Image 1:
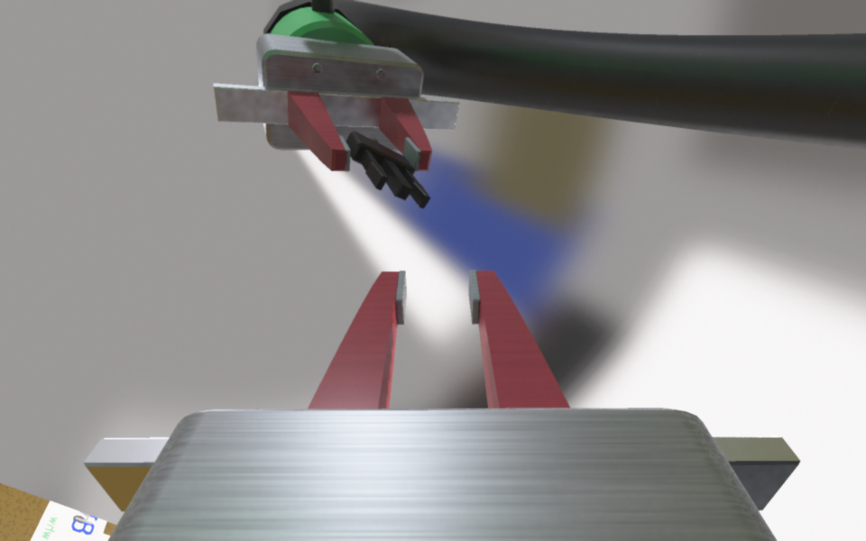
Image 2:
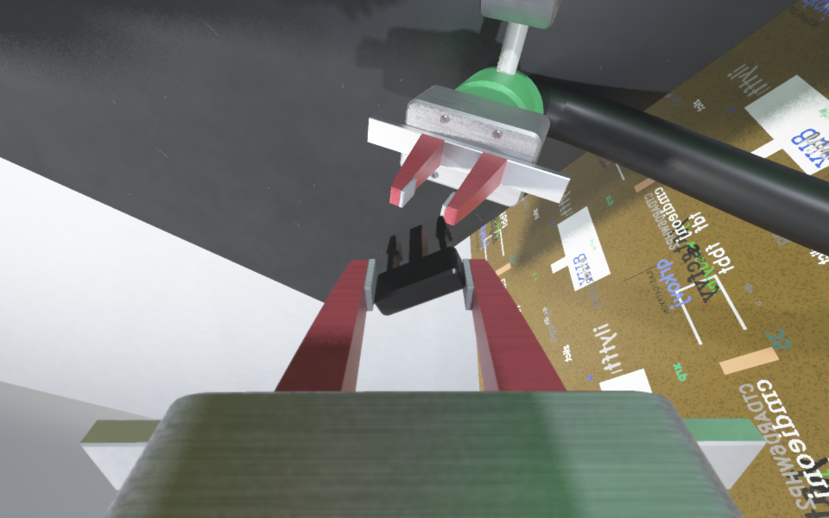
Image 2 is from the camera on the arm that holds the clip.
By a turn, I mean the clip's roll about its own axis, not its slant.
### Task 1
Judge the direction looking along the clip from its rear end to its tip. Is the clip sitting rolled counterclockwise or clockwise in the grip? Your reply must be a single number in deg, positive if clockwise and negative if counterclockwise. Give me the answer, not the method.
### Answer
-25
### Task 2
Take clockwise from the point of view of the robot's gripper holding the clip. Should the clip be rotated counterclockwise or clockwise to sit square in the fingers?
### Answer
clockwise
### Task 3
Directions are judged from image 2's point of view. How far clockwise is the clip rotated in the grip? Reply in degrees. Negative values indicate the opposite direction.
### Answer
-25
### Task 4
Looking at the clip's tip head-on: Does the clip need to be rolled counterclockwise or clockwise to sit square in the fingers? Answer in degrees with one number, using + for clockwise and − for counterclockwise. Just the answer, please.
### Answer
-25
